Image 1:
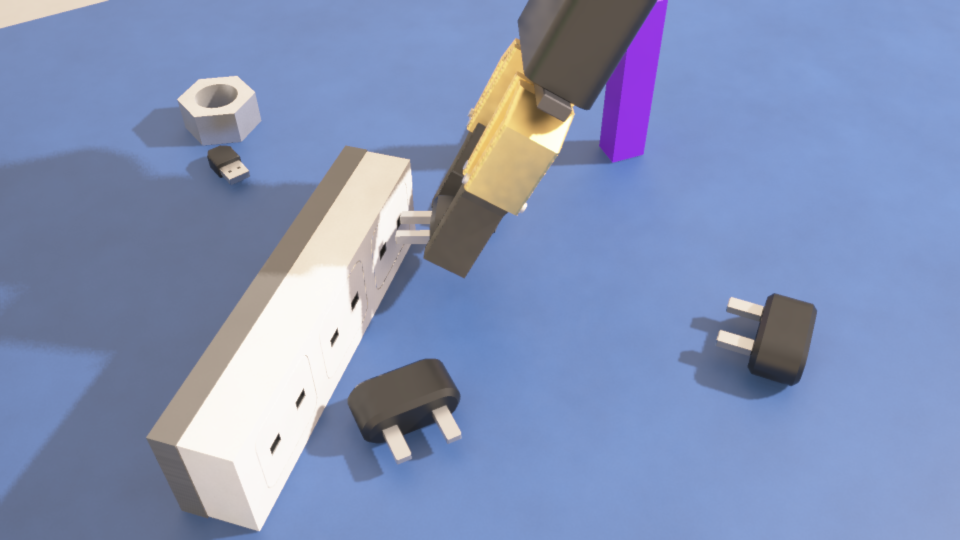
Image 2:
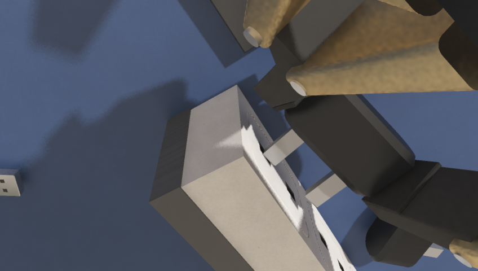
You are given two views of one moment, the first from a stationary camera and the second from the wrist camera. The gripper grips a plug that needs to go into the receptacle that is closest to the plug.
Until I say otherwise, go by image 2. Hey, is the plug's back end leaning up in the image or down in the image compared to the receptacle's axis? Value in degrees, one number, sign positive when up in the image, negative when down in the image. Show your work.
Leading end at (289,179)
30 mm back along its center line: (355,127)
If it were straight, that would be at (367,143)
The difference has a component of 19.3 px up in the image
At about 2.96 px/mm, that's 19.3 / 2.96 = 6.5 mm
Its back end leans asin(6.5 / 30) = 13° that way, so its leading end points down in the image
So: +13
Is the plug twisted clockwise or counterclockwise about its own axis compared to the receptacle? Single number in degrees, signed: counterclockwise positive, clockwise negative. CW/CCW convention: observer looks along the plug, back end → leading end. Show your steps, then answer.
Across its leading end, its midline runs from (262,152) to (316,205)
Matched to the receptacle, that would run from (262,158) to (314,198)
So it's rolled about 18° clockwise
So: -18
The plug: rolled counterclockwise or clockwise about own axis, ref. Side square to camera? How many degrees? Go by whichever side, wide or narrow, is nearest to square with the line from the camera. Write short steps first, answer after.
Across its leading end, its midline runs from (262,152) to (316,205)
Square to the camera, that would run from (265,148) to (314,210)
So it's rolled about 18° counterclockwise
So: 18 degrees counterclockwise
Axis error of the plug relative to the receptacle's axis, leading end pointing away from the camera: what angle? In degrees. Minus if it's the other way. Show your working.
If it were straight, the plug would be seen about 80° from end-on
It's seen about 69° from end-on
Its back end leans 80 - 69 = 11° towards the camera, so its leading end points away from the camera
So: +11
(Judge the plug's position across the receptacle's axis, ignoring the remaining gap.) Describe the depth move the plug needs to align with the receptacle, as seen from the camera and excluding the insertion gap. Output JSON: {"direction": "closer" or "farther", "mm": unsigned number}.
{"direction": "farther", "mm": 5.0}
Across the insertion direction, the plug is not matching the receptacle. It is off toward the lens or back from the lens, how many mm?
Toward the lens, 5.0 mm.
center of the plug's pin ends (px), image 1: (398,227)
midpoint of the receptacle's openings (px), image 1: (391,235)
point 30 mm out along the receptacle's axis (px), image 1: (451,248)
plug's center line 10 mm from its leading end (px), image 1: (419,227)
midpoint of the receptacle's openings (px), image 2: (278,173)
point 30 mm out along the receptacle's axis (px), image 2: (351,138)
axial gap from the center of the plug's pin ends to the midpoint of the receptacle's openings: 4.0 mm
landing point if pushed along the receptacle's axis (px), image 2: (280,183)
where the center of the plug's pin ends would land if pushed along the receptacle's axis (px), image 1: (390,225)
